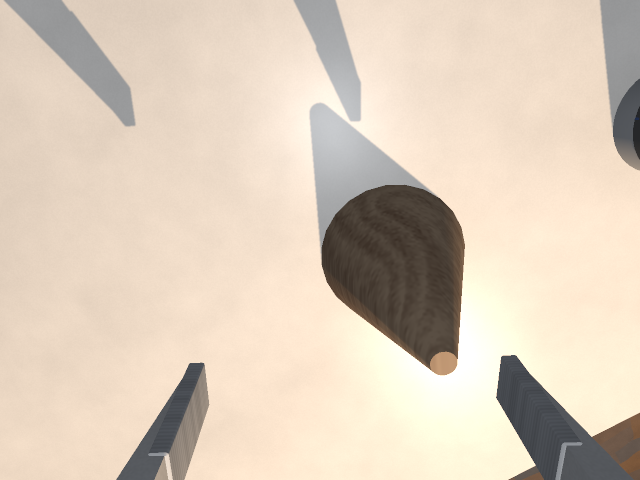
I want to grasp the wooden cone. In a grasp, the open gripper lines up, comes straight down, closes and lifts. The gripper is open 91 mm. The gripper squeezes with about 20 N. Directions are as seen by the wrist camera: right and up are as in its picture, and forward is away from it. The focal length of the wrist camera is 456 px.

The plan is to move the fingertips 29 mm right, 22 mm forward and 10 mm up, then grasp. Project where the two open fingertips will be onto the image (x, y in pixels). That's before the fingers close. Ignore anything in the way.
[304, 336] and [555, 330]

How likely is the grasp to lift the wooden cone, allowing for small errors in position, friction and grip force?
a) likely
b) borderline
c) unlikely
a
